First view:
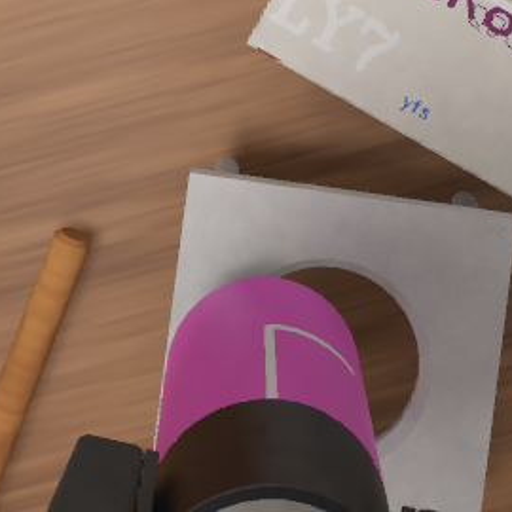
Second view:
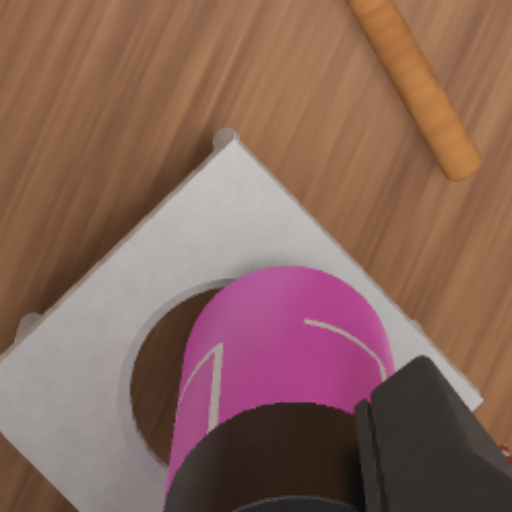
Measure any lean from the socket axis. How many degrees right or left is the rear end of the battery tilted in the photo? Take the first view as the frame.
3° right.
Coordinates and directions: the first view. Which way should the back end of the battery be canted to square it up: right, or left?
It should be canted left.
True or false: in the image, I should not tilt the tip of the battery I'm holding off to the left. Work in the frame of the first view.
True
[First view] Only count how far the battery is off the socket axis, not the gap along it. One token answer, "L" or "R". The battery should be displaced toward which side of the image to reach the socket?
R
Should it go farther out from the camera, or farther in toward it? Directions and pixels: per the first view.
Farther out from the camera, 1.5 mm.
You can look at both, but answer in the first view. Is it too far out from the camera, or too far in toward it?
Too far in toward the camera, 1.5 mm.
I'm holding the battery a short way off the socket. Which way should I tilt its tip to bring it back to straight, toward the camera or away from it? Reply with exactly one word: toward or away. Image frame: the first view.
away
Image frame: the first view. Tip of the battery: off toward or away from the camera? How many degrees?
Toward, 2°
